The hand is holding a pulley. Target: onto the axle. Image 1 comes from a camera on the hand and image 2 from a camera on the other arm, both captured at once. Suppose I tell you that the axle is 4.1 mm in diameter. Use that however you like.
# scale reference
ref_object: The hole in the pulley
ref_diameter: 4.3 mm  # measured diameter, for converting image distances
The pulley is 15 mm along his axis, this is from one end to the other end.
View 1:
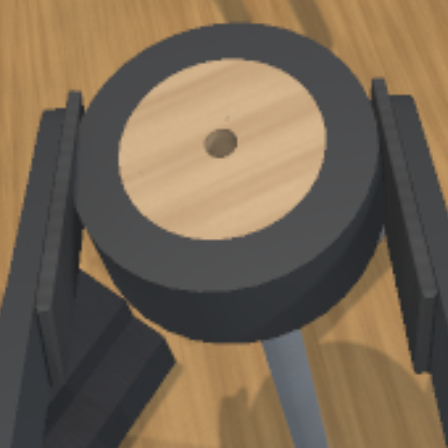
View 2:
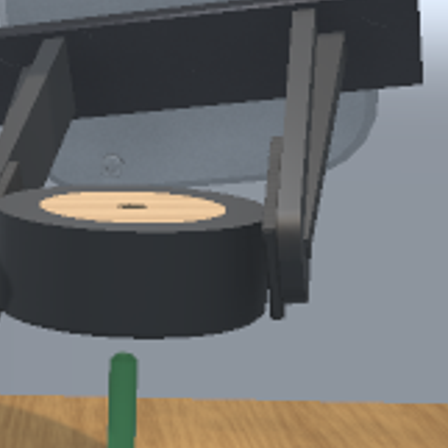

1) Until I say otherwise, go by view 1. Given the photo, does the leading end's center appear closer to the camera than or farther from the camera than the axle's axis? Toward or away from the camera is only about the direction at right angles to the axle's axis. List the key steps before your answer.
View 1: leading end at [239, 203], axle at [244, 205]
View 2: leading end at [128, 306], axle at [123, 354]
Let g be the gap along the axis, d the offset away from view 1's camera, and s the offset to the right in view 1
s ≈ -0.6 mm
In view 1 it looks 0.4 mm out along the axis: 0.46 g + 0.89 d = 0.4
In view 2 it looks 6.9 mm out along the axis: 0.98 g - 0.19 d - 0.01 s = 6.9
Solving: g = 6.5 mm, d = -2.9 mm
Answer: Closer
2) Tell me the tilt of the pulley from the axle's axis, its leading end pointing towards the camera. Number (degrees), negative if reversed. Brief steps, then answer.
If it were straight, the pulley would be seen about 28° from end-on
It's seen about 31° from end-on
Its top leans 31 - 28 = 3° farther from the camera, so its leading end points closer to the camera
Answer: 3
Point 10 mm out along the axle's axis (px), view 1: [234, 171]
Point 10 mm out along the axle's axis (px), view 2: [125, 285]
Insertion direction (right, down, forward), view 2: [-0.01, 0.98, 0.18]
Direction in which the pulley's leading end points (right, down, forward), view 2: [-0.01, 0.97, 0.24]
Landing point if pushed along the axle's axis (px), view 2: [126, 350]
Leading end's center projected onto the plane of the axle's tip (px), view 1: [245, 224]
